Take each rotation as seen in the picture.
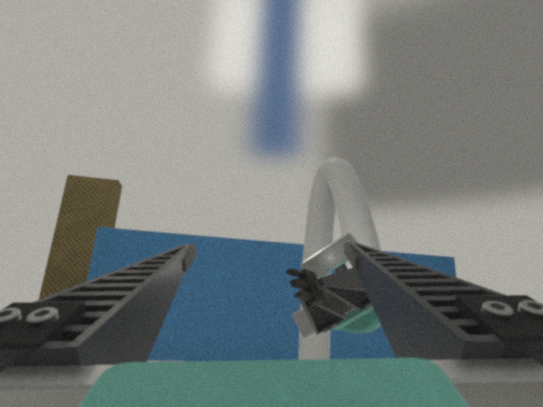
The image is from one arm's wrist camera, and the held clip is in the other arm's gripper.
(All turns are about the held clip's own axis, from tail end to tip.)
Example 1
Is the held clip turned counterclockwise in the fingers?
no
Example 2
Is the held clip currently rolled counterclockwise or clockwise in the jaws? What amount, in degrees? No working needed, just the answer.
clockwise, 7.4 degrees
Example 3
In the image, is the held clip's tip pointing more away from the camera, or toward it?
toward
